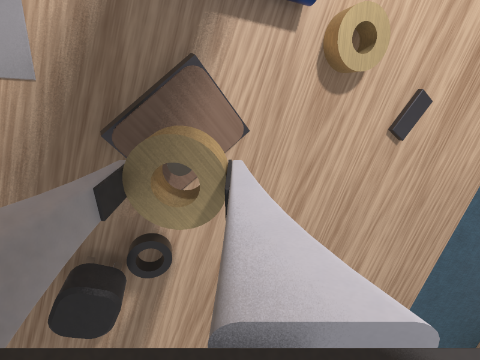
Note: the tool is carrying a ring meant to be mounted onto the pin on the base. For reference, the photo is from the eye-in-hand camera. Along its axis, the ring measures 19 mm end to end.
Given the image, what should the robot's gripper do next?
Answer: Swing the ring's back end 19 degrees right and 8 degrees away from the camera, pivoting on its leading end. Then push it straight on.
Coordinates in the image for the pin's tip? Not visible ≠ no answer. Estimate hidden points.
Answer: [180, 163]
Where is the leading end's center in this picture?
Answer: [183, 171]
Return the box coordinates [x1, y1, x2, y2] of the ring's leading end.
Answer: [138, 125, 229, 210]
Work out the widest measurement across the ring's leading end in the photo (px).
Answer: 93 px
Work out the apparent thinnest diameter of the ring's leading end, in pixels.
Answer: 83 px
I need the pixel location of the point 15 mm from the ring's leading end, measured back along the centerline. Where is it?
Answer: [177, 182]
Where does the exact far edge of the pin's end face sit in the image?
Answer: [185, 174]
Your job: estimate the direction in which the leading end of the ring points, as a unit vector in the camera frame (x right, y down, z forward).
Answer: [0.00, -0.39, 0.92]
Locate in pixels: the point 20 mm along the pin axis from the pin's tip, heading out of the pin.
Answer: [186, 176]
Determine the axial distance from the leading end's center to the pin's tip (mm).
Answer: 11 mm
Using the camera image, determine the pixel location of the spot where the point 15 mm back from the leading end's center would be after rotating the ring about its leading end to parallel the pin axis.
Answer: [188, 182]
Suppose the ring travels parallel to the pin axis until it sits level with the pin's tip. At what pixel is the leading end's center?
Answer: [180, 164]
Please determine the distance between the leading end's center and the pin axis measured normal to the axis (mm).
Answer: 0 mm
